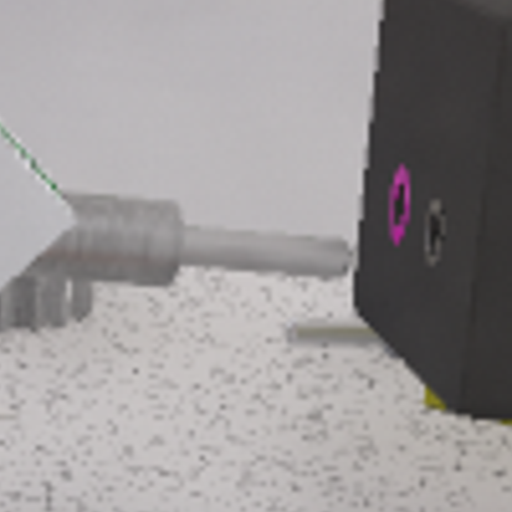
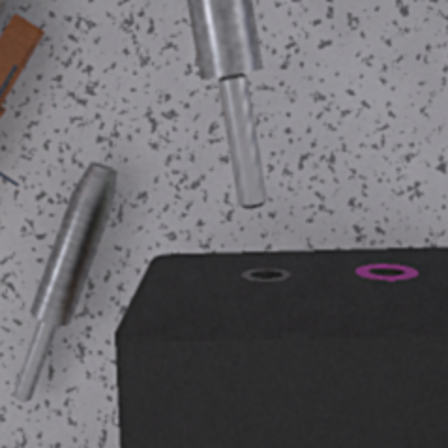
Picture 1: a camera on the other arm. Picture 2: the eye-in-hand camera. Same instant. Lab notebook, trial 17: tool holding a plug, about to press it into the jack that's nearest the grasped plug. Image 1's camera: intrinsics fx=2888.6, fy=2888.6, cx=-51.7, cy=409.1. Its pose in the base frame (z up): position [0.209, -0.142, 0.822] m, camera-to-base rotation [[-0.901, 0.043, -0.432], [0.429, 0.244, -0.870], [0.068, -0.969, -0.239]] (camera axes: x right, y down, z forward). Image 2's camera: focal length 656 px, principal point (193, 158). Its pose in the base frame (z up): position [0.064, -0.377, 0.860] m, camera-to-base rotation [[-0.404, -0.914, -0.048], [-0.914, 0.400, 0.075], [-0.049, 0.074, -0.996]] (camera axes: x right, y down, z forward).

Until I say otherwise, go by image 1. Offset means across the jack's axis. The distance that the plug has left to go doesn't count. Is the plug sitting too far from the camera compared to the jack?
No
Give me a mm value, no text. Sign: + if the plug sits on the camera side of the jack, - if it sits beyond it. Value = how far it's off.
1
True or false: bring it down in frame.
False
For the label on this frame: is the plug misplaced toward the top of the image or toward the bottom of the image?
Bottom
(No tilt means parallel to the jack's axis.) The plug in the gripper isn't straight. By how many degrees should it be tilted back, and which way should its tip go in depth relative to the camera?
8°, tip toward the camera
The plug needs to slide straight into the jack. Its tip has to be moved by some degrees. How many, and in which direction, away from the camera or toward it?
8 degrees, toward the camera.
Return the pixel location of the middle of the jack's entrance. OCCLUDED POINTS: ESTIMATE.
(434, 232)
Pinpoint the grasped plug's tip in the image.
(345, 259)
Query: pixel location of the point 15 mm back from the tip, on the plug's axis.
(200, 247)
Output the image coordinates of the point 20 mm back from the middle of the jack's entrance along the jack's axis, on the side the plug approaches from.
(233, 221)
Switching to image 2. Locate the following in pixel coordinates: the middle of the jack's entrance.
(266, 274)
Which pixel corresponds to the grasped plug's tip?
(253, 206)
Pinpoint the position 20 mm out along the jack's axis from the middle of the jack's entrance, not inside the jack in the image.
(261, 123)
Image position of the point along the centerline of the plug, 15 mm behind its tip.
(235, 96)
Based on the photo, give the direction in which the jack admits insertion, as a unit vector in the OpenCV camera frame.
[0.04, 1.00, 0.07]
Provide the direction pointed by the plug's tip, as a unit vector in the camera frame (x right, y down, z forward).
[0.17, 0.98, 0.12]
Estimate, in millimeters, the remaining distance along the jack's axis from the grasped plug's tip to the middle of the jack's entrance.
9 mm
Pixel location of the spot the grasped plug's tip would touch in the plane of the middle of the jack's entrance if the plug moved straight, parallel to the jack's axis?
(255, 269)
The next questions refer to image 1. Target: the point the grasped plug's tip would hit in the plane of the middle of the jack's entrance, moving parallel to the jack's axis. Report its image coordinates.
(433, 264)
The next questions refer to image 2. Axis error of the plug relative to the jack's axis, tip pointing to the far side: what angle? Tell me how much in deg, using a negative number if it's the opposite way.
4
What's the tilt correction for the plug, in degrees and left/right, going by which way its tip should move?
7° left
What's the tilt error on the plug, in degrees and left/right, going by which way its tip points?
7° right
